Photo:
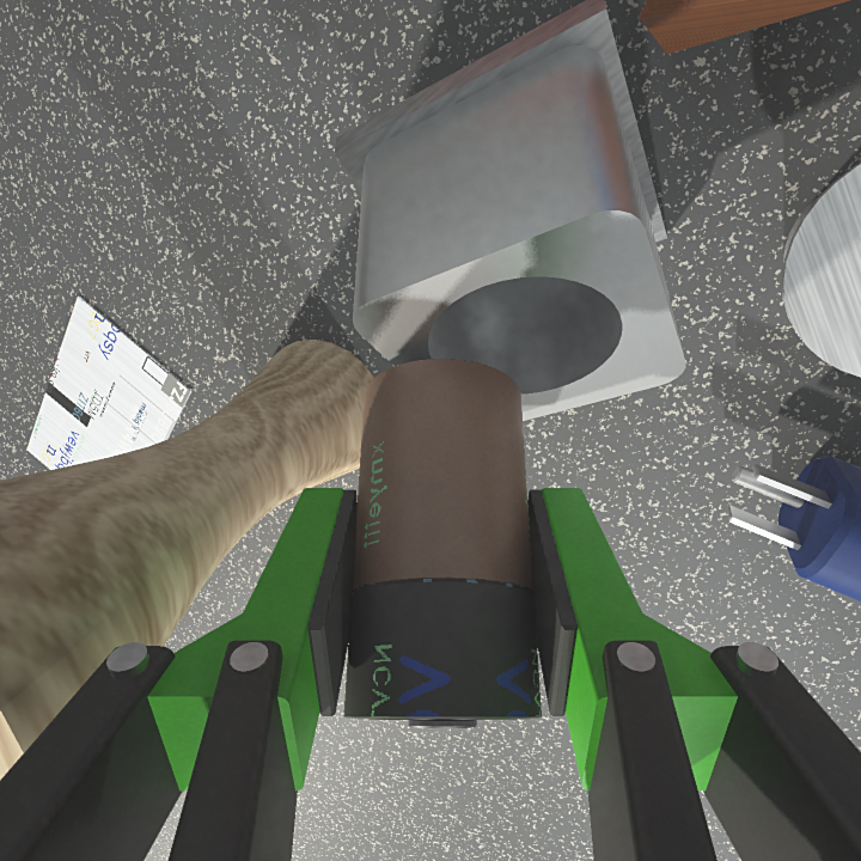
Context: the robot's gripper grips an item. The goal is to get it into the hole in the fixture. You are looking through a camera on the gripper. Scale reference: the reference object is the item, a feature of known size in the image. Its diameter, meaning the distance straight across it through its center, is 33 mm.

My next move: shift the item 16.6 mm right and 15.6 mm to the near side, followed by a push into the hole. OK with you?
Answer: No. Swing the item's rear end 2.8° to the near side, pivoting on its tip. Then make that move, and slide it straight in.
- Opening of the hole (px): [523, 344]
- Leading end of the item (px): [442, 399]
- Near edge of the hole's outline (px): [527, 277]
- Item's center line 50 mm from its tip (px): [442, 649]
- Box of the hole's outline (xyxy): [428, 277, 621, 394]
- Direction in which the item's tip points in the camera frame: [0.00, -0.91, 0.42]
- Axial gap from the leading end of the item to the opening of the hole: 1.5 mm
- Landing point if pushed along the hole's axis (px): [442, 393]
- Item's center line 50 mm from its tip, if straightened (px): [446, 647]
